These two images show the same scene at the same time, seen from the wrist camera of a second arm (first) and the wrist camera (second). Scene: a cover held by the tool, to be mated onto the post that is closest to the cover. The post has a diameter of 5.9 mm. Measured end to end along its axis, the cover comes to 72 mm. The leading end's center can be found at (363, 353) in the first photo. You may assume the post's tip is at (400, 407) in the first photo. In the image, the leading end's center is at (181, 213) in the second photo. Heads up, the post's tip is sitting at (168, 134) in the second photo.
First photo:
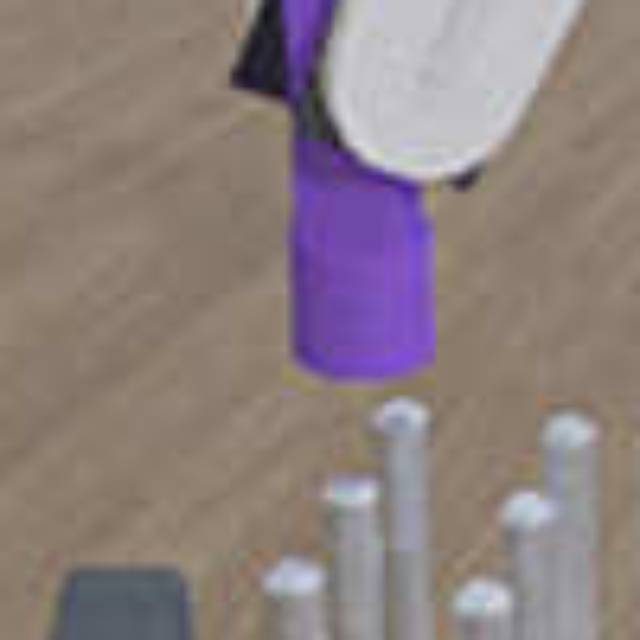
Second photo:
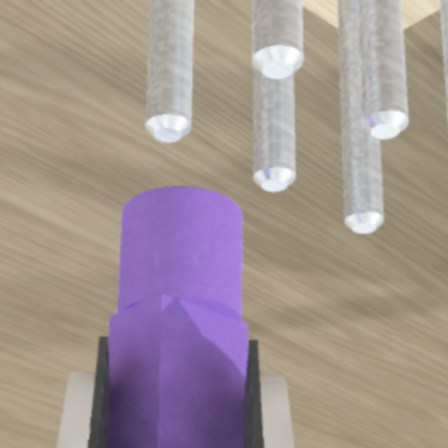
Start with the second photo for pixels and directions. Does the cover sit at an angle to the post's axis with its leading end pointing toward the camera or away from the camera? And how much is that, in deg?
0 degrees

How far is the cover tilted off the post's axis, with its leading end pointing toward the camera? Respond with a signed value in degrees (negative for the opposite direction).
0

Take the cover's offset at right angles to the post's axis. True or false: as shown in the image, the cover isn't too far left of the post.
True

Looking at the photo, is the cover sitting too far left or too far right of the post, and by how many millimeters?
Too far right, 2 mm

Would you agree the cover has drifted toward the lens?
No

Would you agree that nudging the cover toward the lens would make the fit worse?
No
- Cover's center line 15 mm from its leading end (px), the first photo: (359, 228)
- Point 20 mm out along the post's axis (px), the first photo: (396, 244)
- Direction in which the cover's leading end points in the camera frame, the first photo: [-0.01, 0.94, 0.35]
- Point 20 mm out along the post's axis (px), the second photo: (163, 276)
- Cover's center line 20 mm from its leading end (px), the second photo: (178, 357)
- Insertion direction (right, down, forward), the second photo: [0.02, -0.94, 0.33]
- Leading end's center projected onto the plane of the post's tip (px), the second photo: (183, 156)
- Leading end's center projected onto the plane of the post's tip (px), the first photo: (365, 423)

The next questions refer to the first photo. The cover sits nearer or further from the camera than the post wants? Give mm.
Nearer, 4 mm.
